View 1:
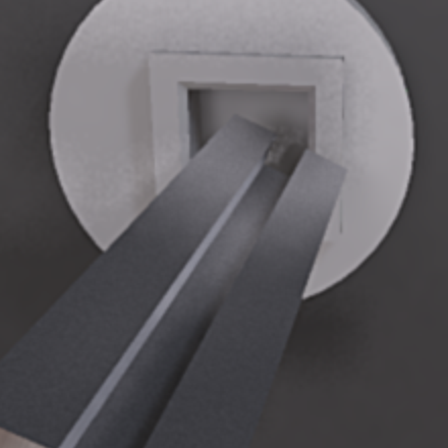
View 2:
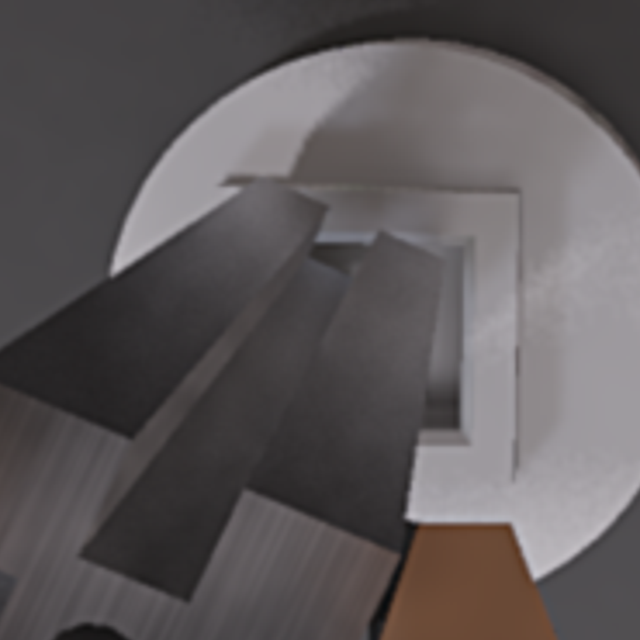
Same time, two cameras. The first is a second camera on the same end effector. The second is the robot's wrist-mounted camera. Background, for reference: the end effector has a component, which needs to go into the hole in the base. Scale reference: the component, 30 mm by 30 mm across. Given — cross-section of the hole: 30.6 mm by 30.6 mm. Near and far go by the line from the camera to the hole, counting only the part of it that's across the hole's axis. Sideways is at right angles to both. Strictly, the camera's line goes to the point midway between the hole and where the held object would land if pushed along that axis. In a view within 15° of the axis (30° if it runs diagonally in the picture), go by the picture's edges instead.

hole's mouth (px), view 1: [247, 151]
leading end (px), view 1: [267, 194]
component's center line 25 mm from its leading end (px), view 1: [246, 228]
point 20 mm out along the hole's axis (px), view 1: [237, 171]
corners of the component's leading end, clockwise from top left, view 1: [235, 113], [347, 169], [297, 269], [189, 218]
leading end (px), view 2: [312, 307]
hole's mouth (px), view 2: [365, 339]
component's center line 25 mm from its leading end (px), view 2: [292, 339]
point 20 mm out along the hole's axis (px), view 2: [344, 370]
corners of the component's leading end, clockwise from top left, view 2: [262, 175], [446, 259], [361, 436], [176, 355]
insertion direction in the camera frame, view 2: [-0.03, -0.11, 0.99]
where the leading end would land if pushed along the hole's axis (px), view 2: [327, 291]
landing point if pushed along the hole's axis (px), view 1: [272, 180]

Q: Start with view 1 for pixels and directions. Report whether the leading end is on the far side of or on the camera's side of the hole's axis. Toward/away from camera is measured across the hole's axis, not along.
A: far side

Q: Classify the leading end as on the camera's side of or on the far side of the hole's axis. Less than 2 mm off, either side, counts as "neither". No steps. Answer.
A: far side

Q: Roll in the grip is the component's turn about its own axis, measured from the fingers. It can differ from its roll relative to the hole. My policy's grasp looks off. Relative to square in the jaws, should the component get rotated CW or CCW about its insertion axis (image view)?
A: CCW

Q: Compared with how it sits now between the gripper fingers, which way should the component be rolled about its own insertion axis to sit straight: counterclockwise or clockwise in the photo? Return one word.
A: counterclockwise

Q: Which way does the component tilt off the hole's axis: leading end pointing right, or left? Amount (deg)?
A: 4° right

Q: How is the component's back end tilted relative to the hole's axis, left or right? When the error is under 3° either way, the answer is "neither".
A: left

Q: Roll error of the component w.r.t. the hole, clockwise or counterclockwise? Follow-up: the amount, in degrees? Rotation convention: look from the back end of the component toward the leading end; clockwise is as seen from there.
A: 25° clockwise

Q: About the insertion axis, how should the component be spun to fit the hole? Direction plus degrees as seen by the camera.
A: CCW 25°

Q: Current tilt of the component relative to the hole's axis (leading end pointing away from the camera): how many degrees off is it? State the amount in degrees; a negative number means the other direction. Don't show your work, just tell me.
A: -3

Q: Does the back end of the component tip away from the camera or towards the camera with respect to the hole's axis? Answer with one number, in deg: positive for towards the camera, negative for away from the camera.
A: -3

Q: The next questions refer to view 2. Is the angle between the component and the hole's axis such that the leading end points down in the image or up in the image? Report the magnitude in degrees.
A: 2° down

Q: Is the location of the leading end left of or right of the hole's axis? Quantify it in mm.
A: 5.9 mm left

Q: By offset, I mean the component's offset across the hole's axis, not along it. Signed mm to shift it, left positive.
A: -5.9 mm
